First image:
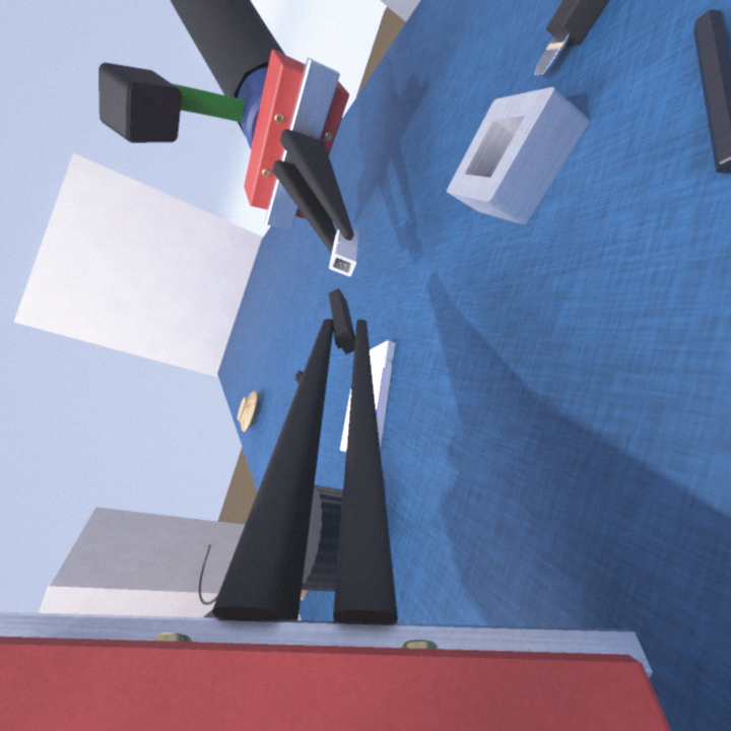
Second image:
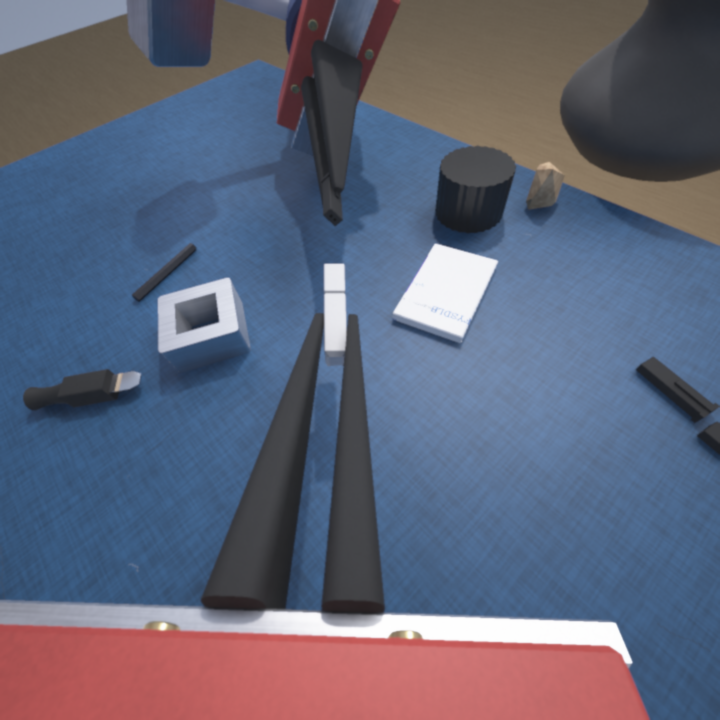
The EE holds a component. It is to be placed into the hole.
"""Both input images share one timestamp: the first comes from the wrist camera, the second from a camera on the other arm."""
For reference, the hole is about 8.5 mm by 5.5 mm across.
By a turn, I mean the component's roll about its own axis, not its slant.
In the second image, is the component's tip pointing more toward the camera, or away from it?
toward

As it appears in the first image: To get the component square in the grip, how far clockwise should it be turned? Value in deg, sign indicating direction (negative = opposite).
+24.8
